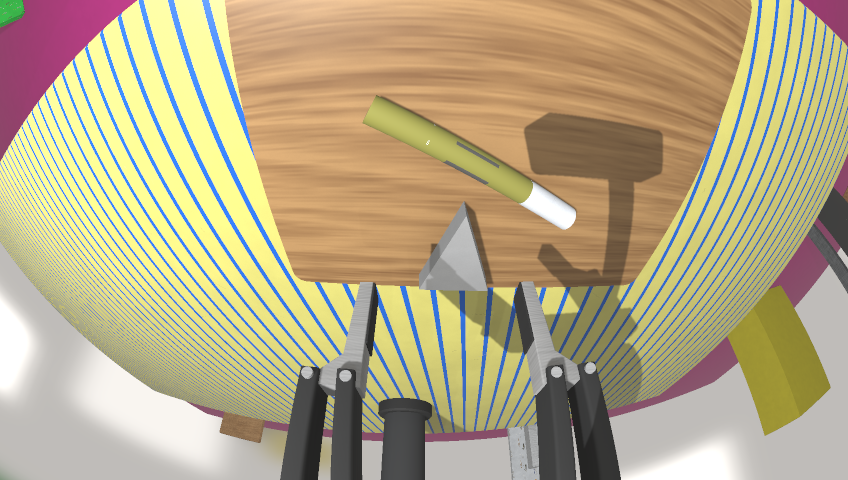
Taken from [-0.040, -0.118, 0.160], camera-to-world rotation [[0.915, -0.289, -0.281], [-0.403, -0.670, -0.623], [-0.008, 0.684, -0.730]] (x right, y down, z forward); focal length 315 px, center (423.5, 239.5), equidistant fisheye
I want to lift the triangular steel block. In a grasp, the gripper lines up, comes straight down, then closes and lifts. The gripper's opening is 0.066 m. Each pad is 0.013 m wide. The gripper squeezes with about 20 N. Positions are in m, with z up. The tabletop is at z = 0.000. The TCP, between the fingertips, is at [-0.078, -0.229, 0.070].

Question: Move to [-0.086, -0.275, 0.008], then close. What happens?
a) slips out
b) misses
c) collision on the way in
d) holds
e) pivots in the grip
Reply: d

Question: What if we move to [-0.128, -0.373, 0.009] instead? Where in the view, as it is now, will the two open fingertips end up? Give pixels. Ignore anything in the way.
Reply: [414, 336] and [481, 336]

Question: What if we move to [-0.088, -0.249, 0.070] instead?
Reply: [378, 316] and [503, 316]

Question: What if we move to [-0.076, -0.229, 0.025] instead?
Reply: [388, 226] and [503, 227]

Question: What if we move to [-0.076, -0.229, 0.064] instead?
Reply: [381, 279] and [517, 279]
